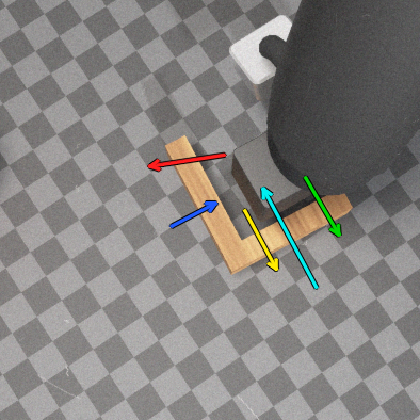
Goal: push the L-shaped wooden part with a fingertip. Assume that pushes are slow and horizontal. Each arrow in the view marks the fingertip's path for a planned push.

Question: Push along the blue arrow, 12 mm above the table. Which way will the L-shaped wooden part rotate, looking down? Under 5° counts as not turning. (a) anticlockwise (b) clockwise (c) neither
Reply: b
